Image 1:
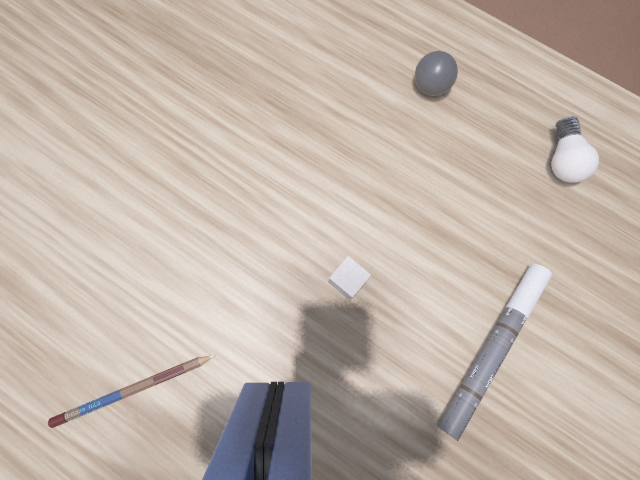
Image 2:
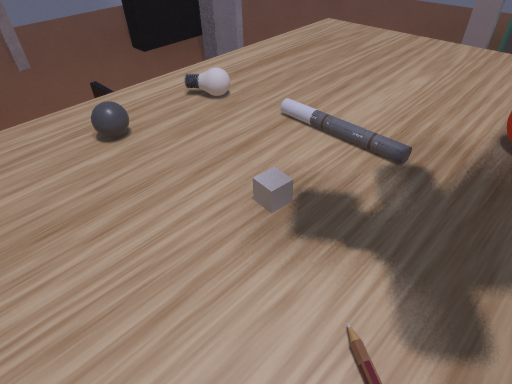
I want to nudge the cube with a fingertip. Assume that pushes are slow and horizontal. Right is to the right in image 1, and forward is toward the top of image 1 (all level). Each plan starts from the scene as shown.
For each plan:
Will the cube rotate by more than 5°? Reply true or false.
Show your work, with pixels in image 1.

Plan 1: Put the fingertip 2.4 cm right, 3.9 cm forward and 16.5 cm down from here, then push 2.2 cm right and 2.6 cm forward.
Center of mass: (348, 278)
Path: (329, 319) to (359, 283)
Looking along the push, its line passes 0.8 cm right of the center of mass.
Pushing on the right turns it counterclockwise.
Answer: true

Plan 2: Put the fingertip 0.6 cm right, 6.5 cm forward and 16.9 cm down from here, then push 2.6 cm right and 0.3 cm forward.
Center of mass: (348, 278)
Path: (305, 283) to (340, 280)
The line of the push goes through the center of mass.
That leaves almost no lever to turn it.
Answer: false
